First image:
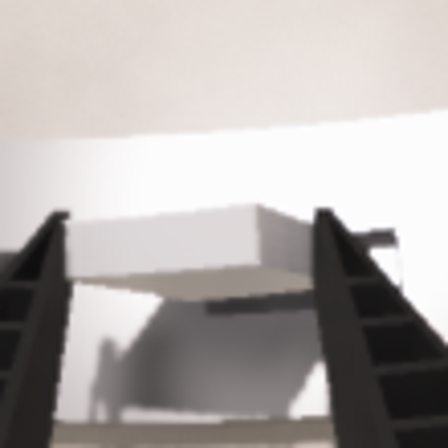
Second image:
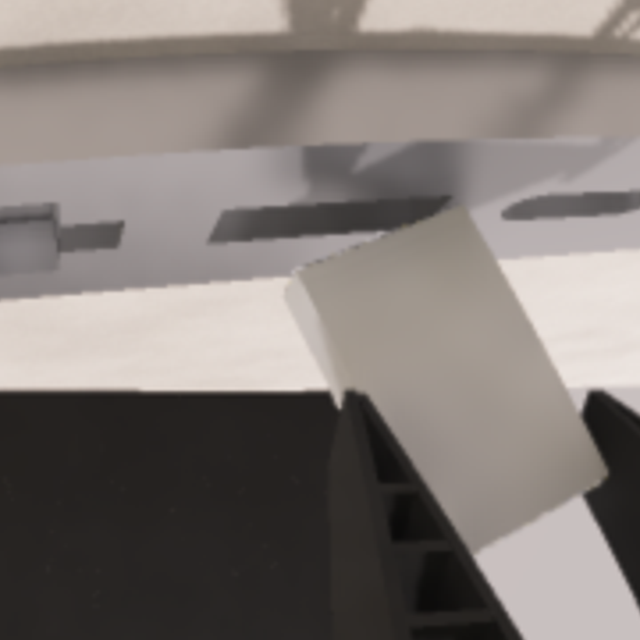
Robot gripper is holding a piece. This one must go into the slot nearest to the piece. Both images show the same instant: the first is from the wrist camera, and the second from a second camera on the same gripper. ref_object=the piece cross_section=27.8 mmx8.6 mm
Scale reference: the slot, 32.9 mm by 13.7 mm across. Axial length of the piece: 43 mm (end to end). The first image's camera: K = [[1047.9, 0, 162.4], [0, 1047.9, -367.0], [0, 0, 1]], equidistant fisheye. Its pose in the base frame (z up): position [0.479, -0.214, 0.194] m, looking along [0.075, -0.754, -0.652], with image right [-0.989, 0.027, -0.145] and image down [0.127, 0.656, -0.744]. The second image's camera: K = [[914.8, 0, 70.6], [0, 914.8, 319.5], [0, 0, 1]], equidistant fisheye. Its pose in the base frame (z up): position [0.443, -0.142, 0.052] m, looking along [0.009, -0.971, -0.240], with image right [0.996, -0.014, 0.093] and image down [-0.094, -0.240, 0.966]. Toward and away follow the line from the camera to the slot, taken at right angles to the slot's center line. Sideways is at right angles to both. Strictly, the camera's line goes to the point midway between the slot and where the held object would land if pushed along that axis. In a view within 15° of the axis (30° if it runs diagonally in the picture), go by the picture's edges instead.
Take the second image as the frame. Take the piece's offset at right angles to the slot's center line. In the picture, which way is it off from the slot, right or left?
right

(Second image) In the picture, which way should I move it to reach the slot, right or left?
left

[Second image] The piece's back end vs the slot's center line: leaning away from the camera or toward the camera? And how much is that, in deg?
toward, 1.1°

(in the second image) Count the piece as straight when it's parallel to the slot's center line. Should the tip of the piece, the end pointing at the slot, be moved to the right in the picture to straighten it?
Yes

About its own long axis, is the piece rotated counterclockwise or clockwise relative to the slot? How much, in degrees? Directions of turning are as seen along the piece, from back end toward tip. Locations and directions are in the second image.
0.0°
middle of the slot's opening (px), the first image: (302, 272)
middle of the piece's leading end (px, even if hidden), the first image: (267, 269)
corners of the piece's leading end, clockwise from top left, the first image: (191, 255), (344, 236), (348, 282), (192, 299)
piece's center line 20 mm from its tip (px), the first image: (221, 259)
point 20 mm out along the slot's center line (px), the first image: (299, 243)
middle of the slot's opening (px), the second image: (329, 219)
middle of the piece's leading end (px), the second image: (373, 247)
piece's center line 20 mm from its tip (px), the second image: (442, 374)
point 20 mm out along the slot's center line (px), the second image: (353, 361)
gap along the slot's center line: 4.5 mm
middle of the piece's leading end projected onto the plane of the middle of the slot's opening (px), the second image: (367, 217)
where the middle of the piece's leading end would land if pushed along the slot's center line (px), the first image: (269, 275)

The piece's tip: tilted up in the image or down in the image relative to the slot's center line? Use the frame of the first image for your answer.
up
